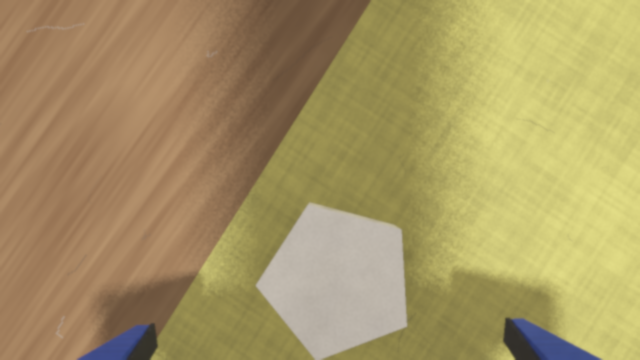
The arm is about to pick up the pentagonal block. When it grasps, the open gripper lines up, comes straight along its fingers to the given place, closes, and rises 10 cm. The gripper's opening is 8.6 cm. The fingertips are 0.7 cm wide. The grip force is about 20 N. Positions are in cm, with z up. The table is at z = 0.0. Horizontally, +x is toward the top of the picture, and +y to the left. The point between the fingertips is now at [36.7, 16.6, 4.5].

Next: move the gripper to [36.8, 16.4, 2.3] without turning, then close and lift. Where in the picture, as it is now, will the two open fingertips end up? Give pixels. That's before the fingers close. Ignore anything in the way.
[195, 304] and [481, 299]

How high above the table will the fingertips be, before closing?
2.3 cm

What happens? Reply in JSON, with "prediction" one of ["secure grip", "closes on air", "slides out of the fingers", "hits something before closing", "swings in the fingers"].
{"prediction": "closes on air"}

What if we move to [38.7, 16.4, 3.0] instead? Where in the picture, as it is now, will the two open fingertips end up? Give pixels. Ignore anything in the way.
[184, 246] and [489, 241]

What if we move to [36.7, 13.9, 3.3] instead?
[273, 319] and [586, 314]

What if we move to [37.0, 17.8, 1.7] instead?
[157, 295] and [430, 291]

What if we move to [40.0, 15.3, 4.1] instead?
[216, 203] and [551, 196]

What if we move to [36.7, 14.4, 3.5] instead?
[255, 321] and [572, 316]
